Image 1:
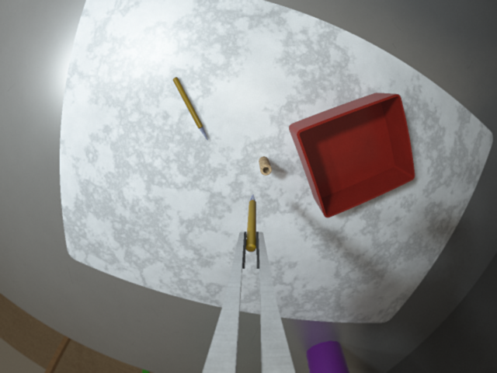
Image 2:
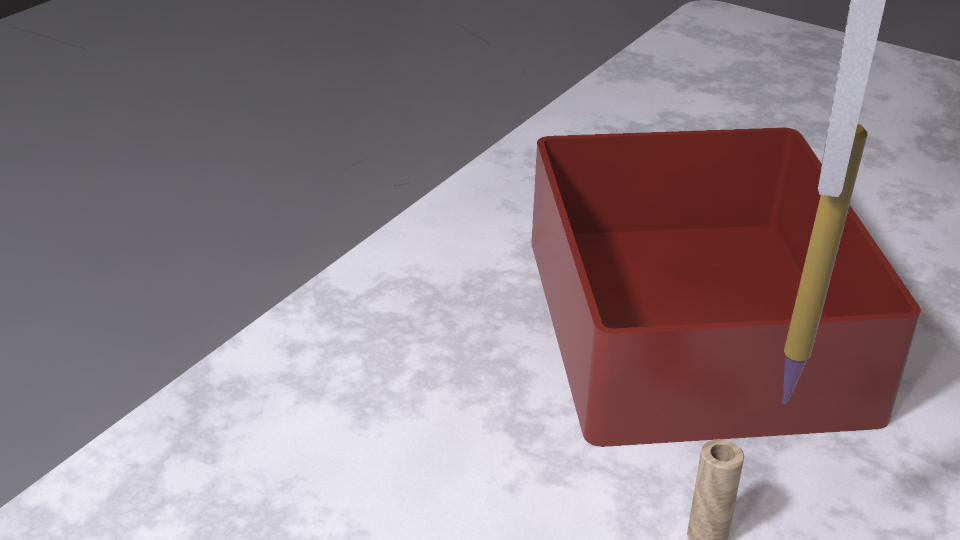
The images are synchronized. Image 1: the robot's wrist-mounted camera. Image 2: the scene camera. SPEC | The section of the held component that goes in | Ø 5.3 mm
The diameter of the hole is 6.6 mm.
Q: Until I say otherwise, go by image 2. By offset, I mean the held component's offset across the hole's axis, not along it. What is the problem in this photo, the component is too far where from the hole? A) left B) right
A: B
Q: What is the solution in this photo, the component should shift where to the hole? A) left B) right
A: A
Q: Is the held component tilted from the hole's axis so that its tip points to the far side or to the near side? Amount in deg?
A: Far side, 2°
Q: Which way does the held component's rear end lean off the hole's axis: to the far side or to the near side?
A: Near side
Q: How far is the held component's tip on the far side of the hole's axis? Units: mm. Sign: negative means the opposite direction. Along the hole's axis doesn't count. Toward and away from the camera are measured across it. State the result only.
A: -13.3
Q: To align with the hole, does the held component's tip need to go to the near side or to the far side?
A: Far side
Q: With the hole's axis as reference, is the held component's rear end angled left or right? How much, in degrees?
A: Right, 1°
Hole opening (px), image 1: (266, 170)
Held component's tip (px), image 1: (252, 194)
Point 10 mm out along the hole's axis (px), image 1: (266, 173)
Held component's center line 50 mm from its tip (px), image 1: (251, 225)
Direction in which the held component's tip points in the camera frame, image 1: [0.03, -0.39, 0.92]
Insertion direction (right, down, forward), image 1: [-0.01, -0.37, 0.93]
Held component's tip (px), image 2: (784, 403)
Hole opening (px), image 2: (722, 452)
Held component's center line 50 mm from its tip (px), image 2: (826, 235)
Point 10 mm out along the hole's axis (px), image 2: (728, 424)
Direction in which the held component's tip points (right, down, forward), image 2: [-0.03, 0.80, 0.60]
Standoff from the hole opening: 32.1 mm
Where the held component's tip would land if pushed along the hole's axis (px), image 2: (764, 497)
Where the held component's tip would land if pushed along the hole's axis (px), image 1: (252, 181)
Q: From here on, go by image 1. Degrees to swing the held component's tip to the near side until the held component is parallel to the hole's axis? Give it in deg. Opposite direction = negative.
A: -1
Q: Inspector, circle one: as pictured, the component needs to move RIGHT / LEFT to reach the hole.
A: Right
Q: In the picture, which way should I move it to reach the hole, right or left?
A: right
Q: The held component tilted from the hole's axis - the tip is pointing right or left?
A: Right
